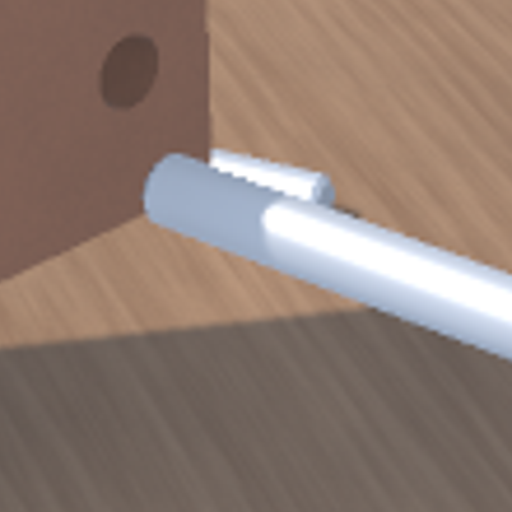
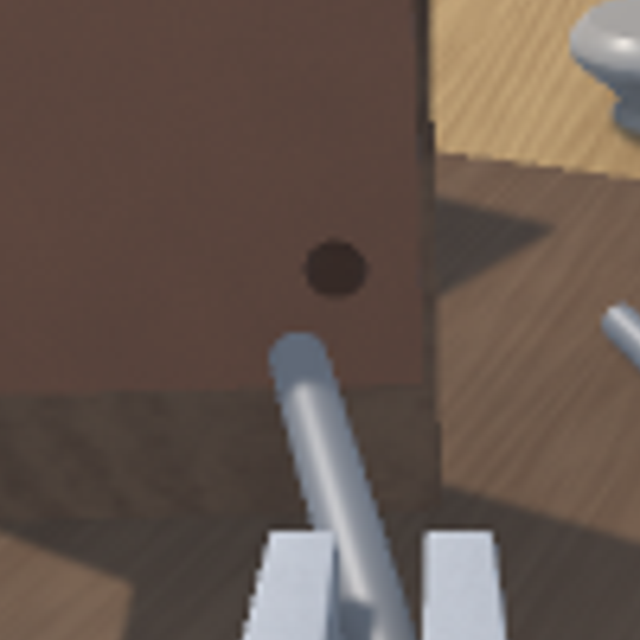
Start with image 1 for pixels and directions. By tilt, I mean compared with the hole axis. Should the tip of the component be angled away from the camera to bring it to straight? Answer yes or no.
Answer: yes
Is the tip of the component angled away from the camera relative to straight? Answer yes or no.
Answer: no
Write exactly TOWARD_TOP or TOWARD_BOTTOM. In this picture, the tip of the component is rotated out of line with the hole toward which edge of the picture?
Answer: TOWARD_BOTTOM
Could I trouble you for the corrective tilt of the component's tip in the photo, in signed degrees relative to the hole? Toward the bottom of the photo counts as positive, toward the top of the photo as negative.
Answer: -5°
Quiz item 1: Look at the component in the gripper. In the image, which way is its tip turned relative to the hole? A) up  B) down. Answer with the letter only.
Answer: B
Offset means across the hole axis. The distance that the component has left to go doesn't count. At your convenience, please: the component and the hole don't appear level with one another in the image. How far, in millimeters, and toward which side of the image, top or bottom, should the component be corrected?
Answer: Toward the top, 8 mm
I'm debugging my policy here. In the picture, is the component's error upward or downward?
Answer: Downward
